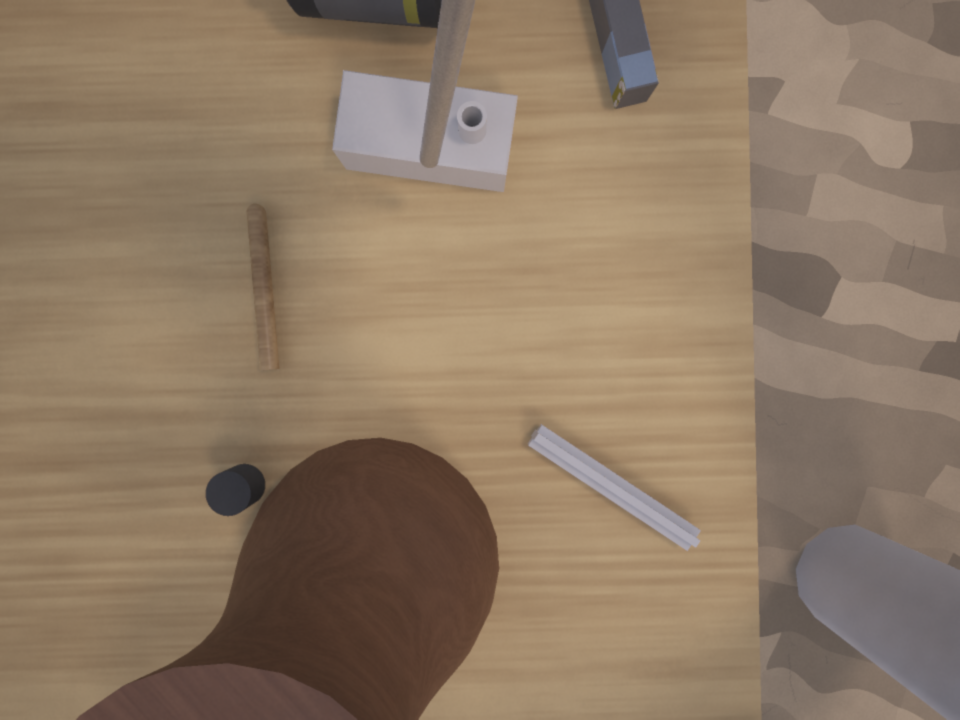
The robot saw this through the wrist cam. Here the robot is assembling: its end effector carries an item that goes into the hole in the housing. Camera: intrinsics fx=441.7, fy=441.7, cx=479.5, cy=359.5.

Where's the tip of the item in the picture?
(429,158)

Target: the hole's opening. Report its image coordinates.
(471,116)

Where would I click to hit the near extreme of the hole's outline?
(473,126)

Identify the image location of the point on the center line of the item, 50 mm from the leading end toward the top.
(448,56)

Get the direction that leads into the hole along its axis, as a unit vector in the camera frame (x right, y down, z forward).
[0.00, -0.01, 1.00]

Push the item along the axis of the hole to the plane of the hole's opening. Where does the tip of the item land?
(432,172)

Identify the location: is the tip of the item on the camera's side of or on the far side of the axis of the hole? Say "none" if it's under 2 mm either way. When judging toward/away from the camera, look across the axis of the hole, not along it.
Camera's side

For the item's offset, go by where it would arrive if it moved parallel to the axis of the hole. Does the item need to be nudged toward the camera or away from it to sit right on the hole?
Away from it

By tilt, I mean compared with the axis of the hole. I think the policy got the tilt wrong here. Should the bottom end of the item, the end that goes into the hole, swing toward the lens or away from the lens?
away

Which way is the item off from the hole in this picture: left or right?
left

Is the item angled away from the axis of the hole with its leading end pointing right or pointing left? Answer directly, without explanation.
Left

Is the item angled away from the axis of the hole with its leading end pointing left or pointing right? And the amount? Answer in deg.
Left, 13 deg
